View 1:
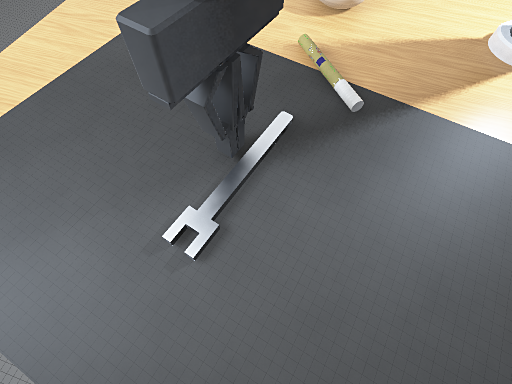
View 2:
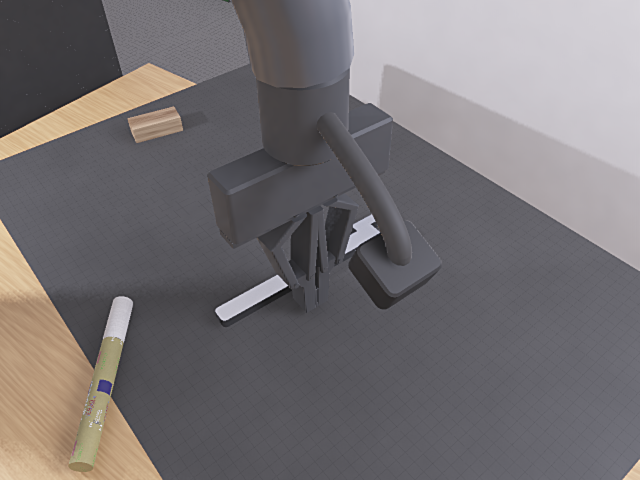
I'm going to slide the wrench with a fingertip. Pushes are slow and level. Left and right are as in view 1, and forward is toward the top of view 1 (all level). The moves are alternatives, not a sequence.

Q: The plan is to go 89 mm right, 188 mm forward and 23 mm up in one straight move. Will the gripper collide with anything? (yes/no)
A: no

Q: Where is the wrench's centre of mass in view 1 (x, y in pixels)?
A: (235, 179)

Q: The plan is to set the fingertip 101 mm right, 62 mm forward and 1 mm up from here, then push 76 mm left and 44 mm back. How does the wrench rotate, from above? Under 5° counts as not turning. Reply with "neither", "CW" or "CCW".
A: CCW

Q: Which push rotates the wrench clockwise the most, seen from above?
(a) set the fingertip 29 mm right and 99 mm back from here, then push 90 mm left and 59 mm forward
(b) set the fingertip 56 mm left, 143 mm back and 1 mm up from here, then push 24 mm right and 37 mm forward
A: (a)

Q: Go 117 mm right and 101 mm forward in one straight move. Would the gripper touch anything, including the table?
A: Yes

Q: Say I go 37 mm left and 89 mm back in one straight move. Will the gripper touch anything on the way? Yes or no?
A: Yes
